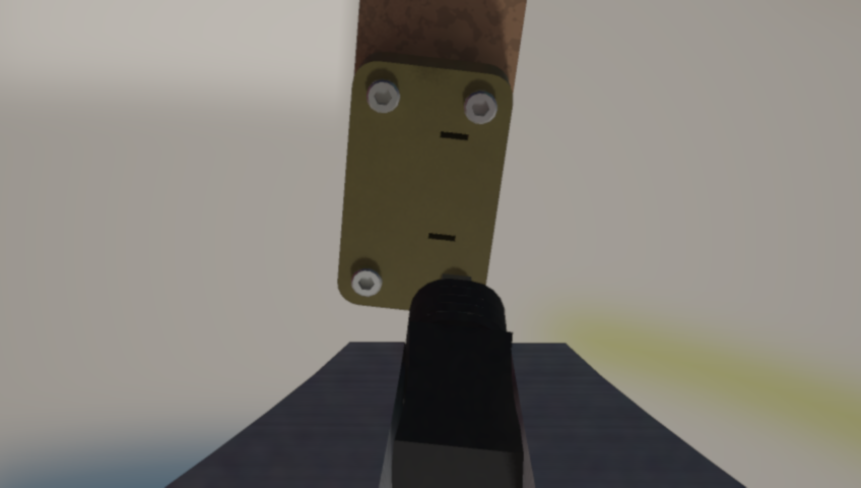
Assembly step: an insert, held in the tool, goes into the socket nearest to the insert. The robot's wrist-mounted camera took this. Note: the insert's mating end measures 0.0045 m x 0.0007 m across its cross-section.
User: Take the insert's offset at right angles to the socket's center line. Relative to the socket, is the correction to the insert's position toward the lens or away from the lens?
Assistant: Away from the lens

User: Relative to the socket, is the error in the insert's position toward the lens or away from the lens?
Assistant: Toward the lens

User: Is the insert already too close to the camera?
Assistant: Yes

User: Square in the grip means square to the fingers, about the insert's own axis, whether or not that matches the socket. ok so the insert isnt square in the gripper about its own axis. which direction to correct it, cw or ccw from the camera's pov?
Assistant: ccw

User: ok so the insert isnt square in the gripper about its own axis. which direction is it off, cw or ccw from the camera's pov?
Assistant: cw

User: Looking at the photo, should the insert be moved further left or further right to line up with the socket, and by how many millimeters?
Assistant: Further left, 2.5 mm

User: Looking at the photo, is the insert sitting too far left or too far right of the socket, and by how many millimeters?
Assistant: Too far right, 2.5 mm
